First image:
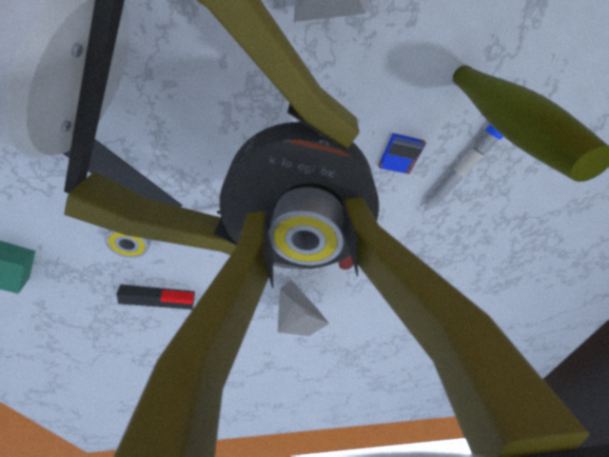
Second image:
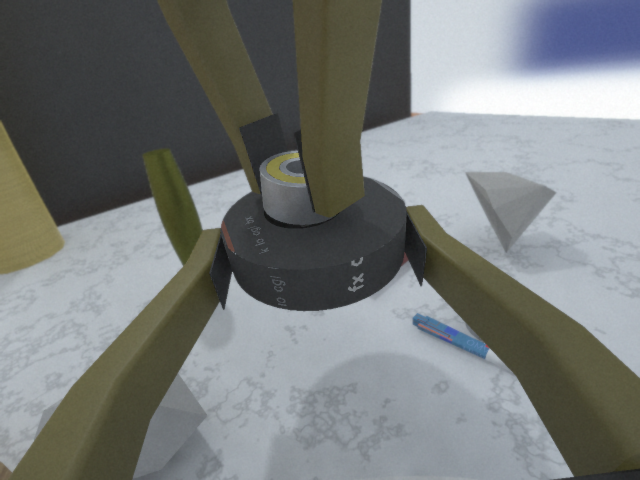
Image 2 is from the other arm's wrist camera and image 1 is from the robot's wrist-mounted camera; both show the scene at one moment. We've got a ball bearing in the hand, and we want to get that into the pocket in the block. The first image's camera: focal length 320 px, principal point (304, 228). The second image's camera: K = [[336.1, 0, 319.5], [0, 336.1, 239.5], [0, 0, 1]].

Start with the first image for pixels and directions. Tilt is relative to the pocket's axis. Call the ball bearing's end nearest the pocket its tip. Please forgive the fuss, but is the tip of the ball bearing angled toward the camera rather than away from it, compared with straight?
Yes
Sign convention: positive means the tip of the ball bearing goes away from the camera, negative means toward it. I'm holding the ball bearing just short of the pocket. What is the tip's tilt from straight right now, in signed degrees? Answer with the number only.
-4
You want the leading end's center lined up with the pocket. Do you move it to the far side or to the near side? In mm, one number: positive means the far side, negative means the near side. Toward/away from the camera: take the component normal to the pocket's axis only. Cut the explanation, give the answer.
0.0
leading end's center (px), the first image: (309, 216)
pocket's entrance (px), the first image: (309, 213)
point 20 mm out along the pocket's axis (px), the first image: (309, 240)
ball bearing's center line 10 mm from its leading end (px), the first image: (307, 230)
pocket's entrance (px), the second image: (303, 206)
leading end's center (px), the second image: (302, 202)
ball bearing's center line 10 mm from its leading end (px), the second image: (302, 181)
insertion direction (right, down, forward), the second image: [0.10, 0.82, 0.57]
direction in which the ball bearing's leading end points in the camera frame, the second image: [-0.01, 0.80, 0.60]
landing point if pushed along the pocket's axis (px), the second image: (303, 207)
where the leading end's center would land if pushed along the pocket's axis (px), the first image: (309, 213)
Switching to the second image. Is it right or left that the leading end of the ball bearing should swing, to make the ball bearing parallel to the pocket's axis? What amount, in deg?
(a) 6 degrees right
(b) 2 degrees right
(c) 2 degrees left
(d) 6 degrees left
a
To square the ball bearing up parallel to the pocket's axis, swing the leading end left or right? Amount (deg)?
right, 6 degrees
